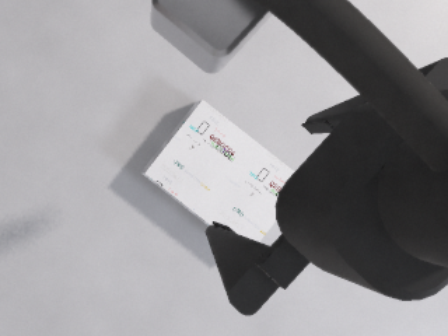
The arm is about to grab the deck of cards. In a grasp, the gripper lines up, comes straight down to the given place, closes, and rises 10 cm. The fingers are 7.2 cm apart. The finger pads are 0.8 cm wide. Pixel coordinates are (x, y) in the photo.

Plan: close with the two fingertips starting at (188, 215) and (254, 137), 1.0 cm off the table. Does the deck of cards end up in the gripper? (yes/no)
yes
